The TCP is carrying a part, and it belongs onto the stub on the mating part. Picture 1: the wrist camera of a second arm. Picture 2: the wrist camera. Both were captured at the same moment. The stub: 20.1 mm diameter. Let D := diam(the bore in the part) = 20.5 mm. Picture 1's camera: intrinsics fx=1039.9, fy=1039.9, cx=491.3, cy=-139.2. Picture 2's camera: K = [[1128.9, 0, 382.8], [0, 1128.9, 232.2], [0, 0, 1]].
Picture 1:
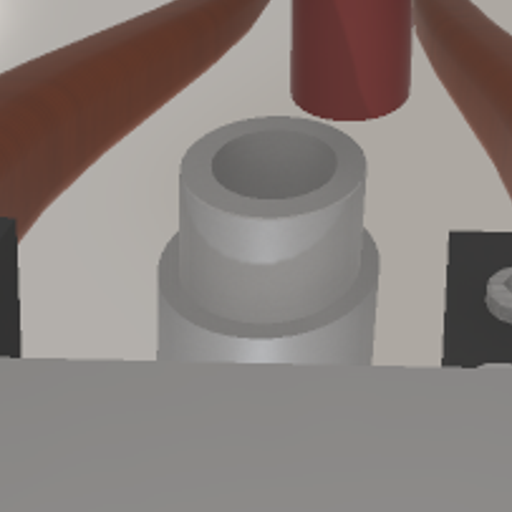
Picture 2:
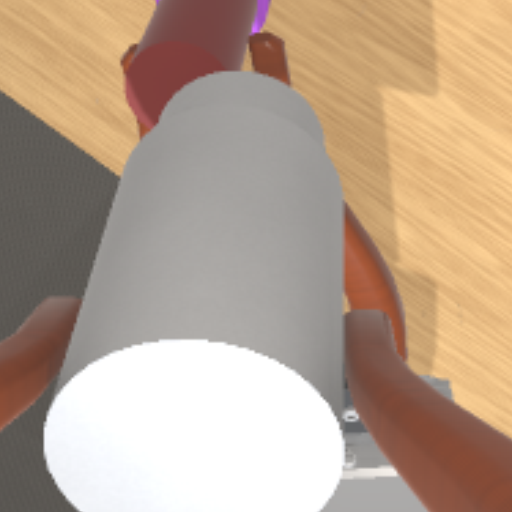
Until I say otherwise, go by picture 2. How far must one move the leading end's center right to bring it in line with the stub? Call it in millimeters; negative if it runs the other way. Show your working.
Leading end at (241, 146), stub at (178, 91)
Gap along the axis ≈ 10.2 mm
Pushed straight on, it lands at (247, 119)
Its miss has a component of 73.3 px right
Scale that way ≈ 5.45 px/mm
Offset = 73.3 / 5.45 = 13.4 mm
So: -13.4

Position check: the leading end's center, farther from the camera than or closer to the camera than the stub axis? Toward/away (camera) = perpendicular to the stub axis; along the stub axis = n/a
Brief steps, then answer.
Picture 2: leading end at (241, 146), stub at (178, 91)
Picture 1: leading end at (275, 162), stub at (350, 89)
Let g be the gap along the axis, d the offset away from picture 2's camera, and s the offset to the right in picture 2
s ≈ 13.4 mm
In picture 2 it looks 5.3 mm out along the axis: 0.47 g + 0.88 d - 0.06 s = 5.3
In picture 1 it looks 11.8 mm out along the axis: 0.87 g + 0.47 d + 0.17 s = 11.8
Solving: g = 10.1 mm, d = 1.5 mm
So: farther

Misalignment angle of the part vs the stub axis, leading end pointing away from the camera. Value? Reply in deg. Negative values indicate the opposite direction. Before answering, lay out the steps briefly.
If it were straight, the part would be seen about 30° from end-on
It's seen about 30° from end-on
Its back end leans 30 - 30 = 0°
So: 0

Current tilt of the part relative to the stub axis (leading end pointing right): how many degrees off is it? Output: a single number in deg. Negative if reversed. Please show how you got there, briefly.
Leading end at (241, 146)
50 mm back along its center line: (215, 320)
If it were straight, that would be at (201, 315)
The difference has a component of 14.3 px right
At about 7.03 px/mm, that's 14.3 / 7.03 = 2.0 mm
Its back end leans asin(2.0 / 50) = 2° that way, so its leading end points left
So: -2
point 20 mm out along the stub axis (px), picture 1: (348, 190)
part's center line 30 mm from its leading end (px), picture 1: (268, 314)
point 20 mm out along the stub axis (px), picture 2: (160, 144)
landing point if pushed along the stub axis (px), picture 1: (275, 108)

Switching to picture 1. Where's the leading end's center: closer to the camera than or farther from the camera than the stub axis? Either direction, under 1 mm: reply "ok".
closer
